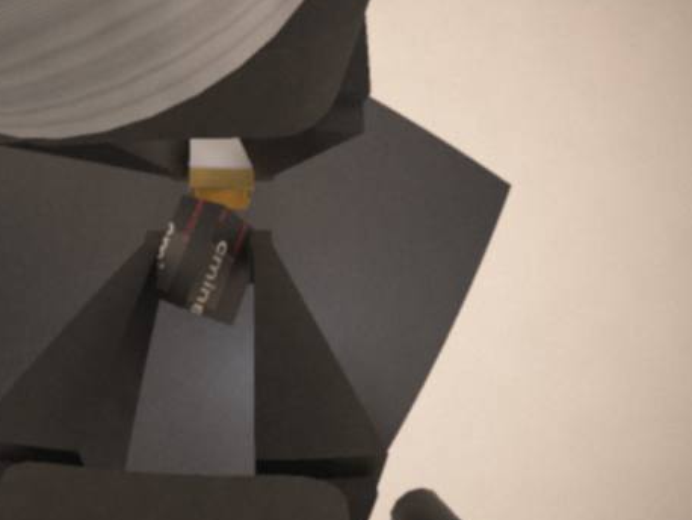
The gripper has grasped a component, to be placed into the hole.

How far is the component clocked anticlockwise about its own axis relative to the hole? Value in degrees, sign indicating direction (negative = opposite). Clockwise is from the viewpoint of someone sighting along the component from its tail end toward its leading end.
30
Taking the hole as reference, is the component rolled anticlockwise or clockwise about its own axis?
anticlockwise
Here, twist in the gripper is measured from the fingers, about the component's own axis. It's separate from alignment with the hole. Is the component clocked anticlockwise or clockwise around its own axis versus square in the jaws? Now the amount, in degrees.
26° anticlockwise
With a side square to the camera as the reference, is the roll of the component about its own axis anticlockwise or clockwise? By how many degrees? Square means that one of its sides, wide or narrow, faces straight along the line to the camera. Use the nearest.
33° anticlockwise
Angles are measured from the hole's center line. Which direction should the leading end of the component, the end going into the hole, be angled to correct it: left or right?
left
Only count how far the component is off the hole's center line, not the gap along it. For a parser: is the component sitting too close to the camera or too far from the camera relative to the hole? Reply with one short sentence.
It is too close to the camera.
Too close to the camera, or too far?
Too close.
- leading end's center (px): (226, 217)
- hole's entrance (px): (221, 199)
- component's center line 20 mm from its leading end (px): (209, 261)
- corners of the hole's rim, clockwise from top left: (194, 189), (248, 189), (243, 208), (198, 208)
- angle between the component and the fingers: 55°
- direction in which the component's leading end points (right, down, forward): [0.36, -0.92, 0.14]
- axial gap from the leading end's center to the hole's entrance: 1.07 cm
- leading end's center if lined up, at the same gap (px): (220, 222)
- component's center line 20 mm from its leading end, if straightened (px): (226, 264)
